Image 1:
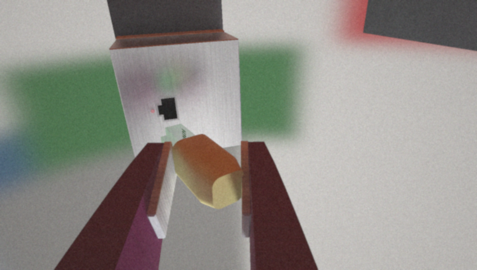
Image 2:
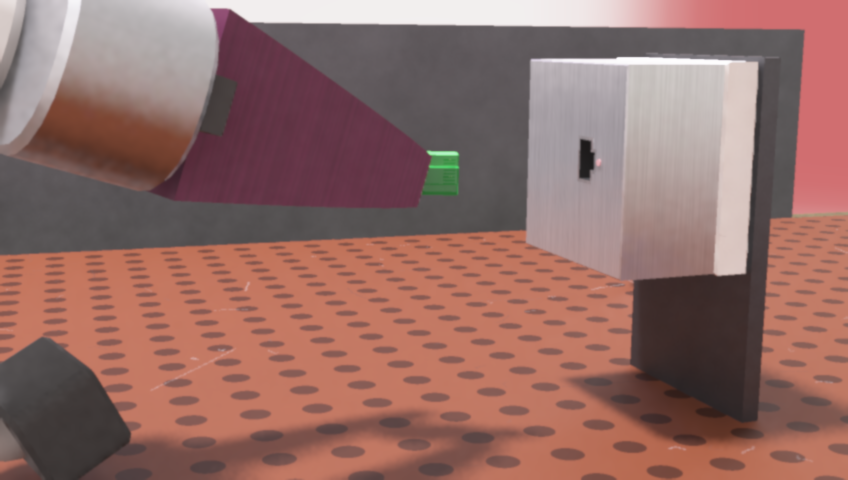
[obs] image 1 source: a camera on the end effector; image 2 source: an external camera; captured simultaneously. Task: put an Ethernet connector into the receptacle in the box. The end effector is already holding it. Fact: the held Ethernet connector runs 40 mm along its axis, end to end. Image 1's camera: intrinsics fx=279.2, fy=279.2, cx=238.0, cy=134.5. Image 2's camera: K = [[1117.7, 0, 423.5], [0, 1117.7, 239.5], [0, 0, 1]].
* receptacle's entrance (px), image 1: x=169, y=108
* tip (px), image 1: x=174, y=138
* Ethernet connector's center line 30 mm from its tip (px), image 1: x=212, y=174
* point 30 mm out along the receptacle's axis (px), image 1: x=173, y=132
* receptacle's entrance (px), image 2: x=585, y=159
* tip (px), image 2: x=457, y=173
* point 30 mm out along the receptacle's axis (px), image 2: x=493, y=162
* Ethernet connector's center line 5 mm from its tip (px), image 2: x=440, y=173
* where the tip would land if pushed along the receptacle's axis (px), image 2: x=584, y=169
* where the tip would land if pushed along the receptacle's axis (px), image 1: x=168, y=103
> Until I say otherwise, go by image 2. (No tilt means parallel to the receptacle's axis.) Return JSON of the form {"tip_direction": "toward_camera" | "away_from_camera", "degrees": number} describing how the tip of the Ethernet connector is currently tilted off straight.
{"tip_direction": "toward_camera", "degrees": 19}
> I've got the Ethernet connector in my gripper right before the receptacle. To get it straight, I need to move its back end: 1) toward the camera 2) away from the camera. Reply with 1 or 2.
1
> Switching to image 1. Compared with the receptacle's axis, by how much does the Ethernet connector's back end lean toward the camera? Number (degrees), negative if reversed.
-1
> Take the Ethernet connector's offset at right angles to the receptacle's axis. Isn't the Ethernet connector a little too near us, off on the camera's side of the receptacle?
Yes
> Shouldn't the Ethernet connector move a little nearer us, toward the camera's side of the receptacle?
No
